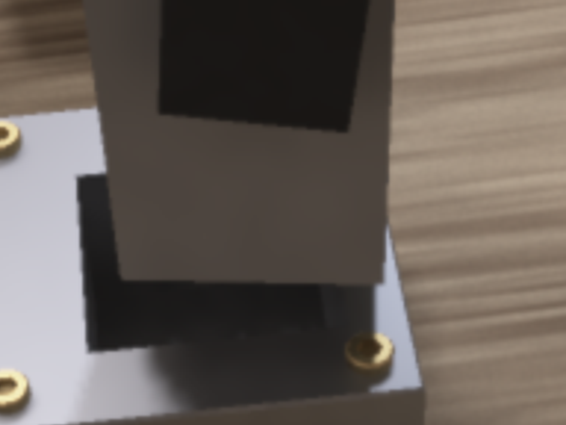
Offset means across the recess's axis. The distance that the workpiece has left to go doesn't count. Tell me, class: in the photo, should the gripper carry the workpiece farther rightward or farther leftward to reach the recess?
It should carry it farther leftward.

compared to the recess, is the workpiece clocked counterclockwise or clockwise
clockwise
